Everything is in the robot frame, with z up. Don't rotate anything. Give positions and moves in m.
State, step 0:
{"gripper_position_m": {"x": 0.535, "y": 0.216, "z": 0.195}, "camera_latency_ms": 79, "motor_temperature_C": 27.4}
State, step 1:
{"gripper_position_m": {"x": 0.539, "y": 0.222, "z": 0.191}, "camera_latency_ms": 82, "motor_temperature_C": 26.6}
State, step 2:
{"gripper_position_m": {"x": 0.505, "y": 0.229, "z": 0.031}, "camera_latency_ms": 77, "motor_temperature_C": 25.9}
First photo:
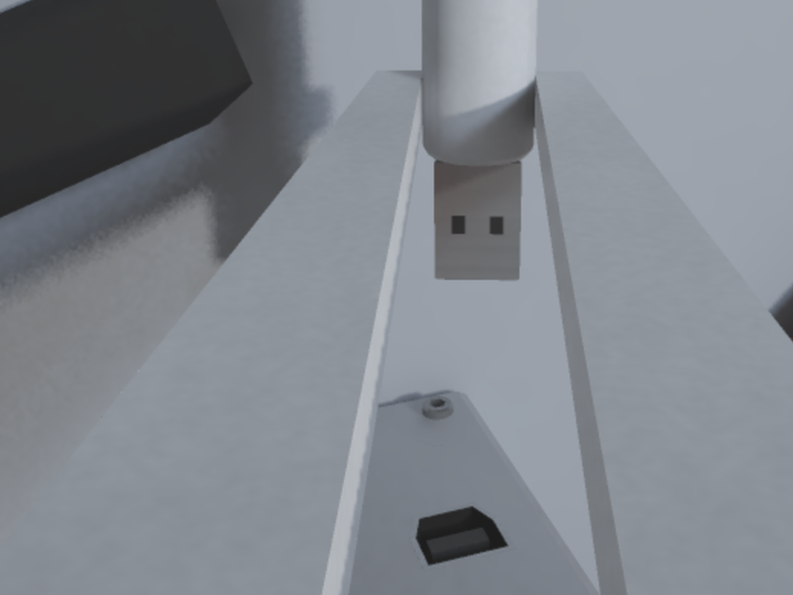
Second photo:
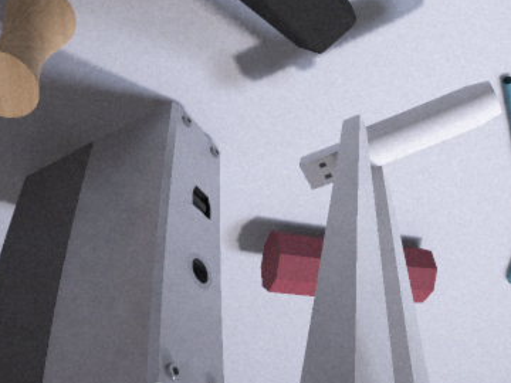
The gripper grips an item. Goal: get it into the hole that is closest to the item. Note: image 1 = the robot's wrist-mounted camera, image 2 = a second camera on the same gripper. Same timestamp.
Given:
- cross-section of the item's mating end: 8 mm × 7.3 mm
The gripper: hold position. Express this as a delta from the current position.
{"x": 0.000, "y": 0.000, "z": 0.000}
